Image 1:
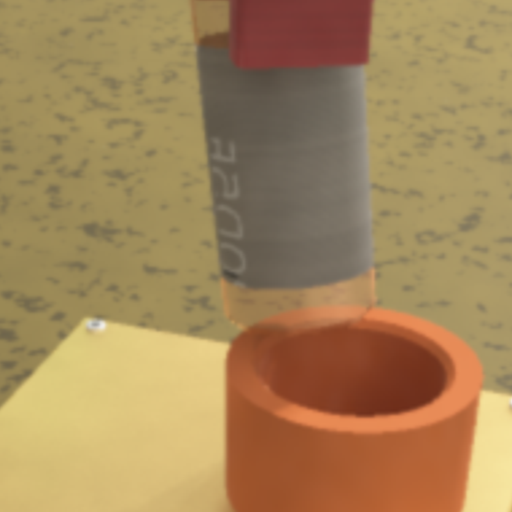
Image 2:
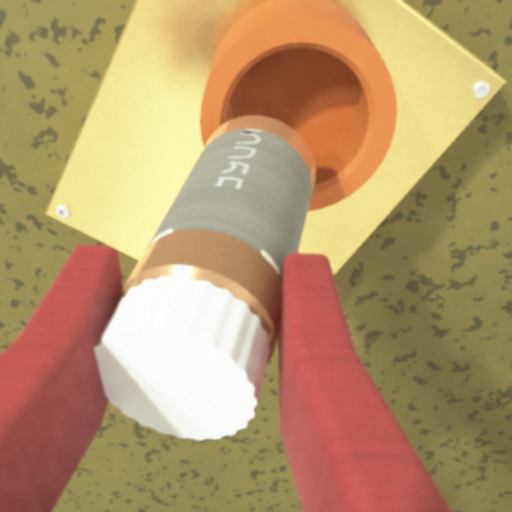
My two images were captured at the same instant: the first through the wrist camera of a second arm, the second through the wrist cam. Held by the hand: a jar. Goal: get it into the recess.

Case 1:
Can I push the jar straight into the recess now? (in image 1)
No. Tilt the jar's back end 7° to the right and 9° toward the viewer, pivoting on its leading end. Shift the jar 11.3 mm to the right and 6.7 mm toward the viewer. Then slide it straight in.
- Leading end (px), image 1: (300, 315)
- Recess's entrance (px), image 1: (354, 364)
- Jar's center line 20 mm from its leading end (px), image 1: (292, 212)
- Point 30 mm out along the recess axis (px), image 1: (364, 218)
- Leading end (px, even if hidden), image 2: (259, 167)
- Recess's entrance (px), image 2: (297, 126)
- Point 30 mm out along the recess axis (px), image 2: (302, 175)
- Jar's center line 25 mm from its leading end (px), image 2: (238, 219)
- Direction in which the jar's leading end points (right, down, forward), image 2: [0.22, -0.67, 0.71]
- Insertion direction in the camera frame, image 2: [0.04, -0.63, 0.78]
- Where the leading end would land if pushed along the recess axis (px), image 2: (259, 157)
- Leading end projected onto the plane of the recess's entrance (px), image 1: (299, 345)
